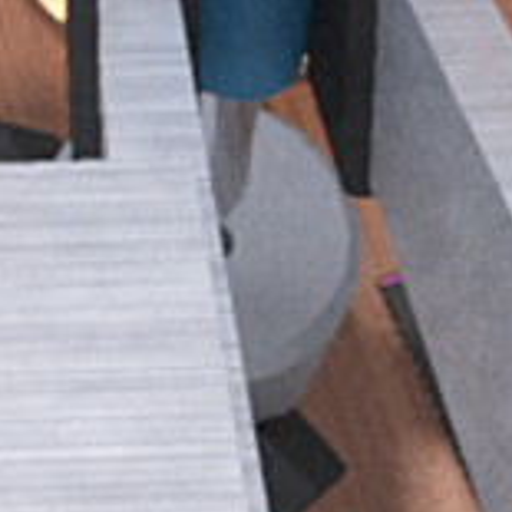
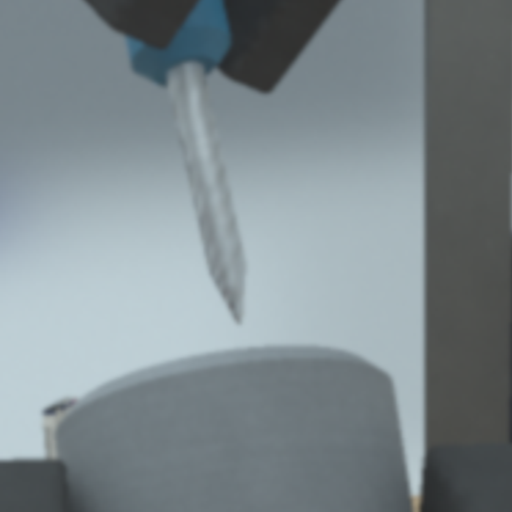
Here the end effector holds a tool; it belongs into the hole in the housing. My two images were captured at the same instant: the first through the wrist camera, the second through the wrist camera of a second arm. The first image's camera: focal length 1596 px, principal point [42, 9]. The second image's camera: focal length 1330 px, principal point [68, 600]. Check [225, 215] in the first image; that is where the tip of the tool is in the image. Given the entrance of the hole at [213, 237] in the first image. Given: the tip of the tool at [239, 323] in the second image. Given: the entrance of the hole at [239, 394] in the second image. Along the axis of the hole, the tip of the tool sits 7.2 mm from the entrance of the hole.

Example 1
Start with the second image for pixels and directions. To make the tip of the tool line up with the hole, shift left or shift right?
Left
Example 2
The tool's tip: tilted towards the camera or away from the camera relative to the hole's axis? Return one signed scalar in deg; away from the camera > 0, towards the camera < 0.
+5
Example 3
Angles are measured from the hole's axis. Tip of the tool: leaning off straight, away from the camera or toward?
Away
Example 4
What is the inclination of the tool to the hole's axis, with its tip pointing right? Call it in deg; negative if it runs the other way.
+4
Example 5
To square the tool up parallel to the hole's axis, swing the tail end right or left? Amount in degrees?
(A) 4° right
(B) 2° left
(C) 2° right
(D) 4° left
A
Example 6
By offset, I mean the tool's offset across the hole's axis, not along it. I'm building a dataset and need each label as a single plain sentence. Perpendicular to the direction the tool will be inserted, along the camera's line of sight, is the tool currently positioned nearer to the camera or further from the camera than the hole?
It is positioned nearer to the camera.
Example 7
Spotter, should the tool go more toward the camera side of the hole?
No
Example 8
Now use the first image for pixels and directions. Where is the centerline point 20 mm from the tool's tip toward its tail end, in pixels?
[236, 107]
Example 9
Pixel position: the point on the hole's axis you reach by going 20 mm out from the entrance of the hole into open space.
[245, 140]
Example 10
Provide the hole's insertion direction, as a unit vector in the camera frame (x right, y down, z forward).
[-0.06, 0.57, 0.82]
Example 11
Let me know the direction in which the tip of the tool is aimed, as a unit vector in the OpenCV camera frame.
[0.04, 0.59, 0.81]
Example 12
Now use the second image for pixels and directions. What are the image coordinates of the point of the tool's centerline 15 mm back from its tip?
[209, 183]
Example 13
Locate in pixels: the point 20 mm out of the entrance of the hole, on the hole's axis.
[213, 210]
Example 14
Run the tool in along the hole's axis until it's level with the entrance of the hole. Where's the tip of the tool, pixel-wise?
[249, 390]
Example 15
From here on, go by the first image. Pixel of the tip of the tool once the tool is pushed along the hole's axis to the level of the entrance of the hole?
[214, 247]
